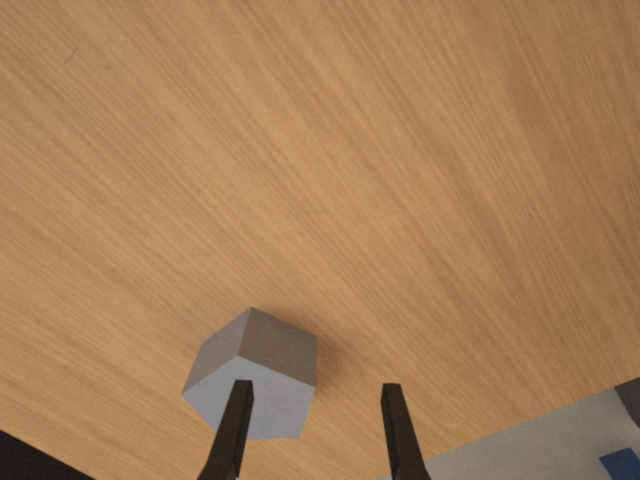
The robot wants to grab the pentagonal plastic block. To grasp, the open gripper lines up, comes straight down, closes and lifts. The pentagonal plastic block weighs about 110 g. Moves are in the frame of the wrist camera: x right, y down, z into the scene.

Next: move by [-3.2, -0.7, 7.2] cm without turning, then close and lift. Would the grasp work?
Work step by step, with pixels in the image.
Open fingertips: [219, 322] and [300, 324]
Their height above the table: 0.9 cm
Way in: clear.
The fingers overlap it by 2.7 cm from their tips.
They meet a corner or a slope.
That's too steep for friction to hold.
Answer: No

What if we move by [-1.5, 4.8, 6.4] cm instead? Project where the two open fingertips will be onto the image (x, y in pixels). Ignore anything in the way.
[248, 429] and [332, 431]

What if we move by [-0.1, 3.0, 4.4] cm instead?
[269, 414] and [364, 416]

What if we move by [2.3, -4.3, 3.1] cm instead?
[320, 261] and [423, 263]

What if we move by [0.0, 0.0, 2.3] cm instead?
[263, 366] and [372, 369]
